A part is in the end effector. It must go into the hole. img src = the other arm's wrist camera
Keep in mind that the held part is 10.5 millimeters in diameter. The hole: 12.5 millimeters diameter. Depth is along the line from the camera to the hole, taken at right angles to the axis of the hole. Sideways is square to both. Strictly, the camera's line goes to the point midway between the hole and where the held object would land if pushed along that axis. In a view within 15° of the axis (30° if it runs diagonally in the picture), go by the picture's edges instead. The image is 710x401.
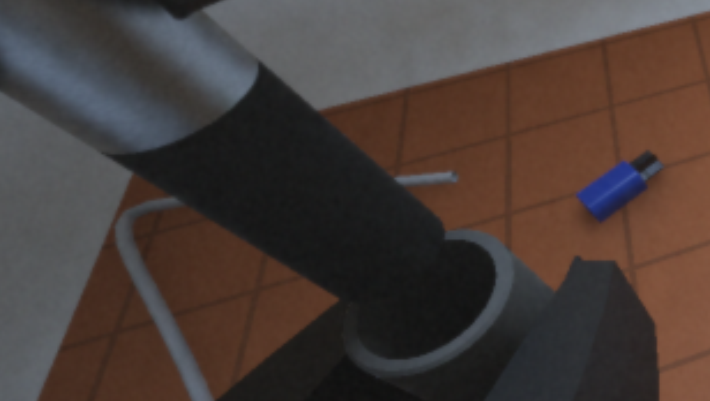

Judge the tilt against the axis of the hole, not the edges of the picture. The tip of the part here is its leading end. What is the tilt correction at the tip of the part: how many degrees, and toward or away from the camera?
3° away from the camera
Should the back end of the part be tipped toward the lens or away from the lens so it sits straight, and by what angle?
Toward the lens, 3°
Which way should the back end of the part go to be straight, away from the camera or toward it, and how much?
Toward the camera, 3 degrees.
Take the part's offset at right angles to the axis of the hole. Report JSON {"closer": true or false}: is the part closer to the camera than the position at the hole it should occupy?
{"closer": false}
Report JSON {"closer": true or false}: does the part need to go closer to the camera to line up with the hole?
{"closer": true}
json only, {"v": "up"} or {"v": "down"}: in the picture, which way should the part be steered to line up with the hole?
{"v": "down"}
